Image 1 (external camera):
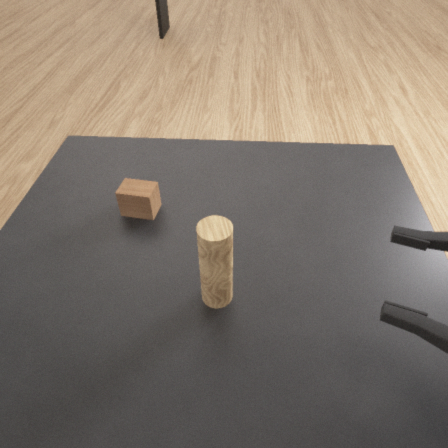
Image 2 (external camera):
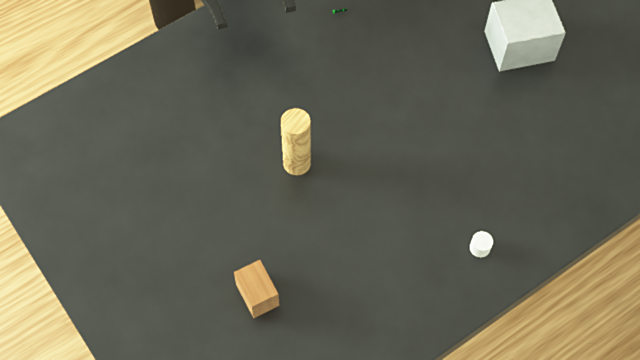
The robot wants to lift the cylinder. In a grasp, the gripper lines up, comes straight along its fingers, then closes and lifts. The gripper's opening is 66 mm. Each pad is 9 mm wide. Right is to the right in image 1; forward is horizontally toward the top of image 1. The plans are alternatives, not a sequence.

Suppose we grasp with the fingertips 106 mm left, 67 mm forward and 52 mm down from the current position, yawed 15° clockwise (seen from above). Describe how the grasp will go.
A finger hits the cylinder on the way in.

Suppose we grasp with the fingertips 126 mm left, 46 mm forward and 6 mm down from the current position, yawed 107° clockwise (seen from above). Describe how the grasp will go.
It's held firmly, and lifts cleanly.

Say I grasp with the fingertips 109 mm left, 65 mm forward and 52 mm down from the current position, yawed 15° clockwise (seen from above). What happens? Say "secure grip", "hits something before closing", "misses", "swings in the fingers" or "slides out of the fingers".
hits something before closing

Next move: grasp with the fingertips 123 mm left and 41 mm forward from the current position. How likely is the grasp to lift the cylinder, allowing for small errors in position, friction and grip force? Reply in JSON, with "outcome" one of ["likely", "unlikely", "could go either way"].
{"outcome": "unlikely"}

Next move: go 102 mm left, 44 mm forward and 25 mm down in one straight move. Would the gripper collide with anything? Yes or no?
No
